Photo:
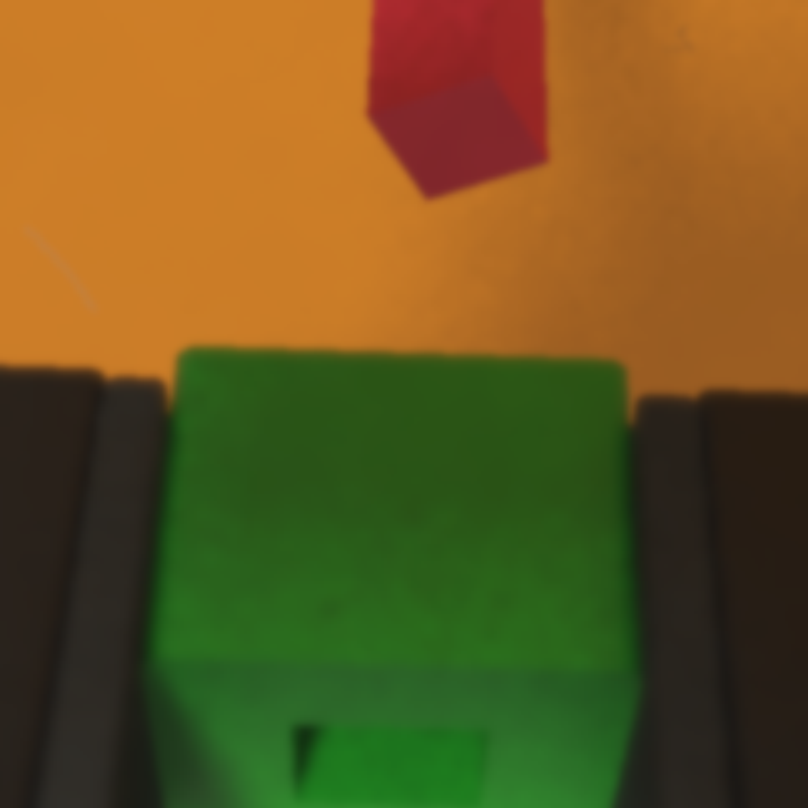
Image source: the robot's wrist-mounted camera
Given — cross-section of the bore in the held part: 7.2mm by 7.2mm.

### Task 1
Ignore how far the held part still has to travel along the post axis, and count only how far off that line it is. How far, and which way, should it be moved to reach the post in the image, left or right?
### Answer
2.2 mm right

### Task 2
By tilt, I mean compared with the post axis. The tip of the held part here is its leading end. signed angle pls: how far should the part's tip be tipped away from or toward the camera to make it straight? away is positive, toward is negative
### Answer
+4.7°

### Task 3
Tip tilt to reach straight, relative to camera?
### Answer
4.7° away from the camera.

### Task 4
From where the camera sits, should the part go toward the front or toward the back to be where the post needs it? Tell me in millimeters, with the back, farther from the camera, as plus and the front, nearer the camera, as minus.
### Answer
-1.4 mm

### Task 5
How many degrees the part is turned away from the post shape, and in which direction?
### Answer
27.7° clockwise
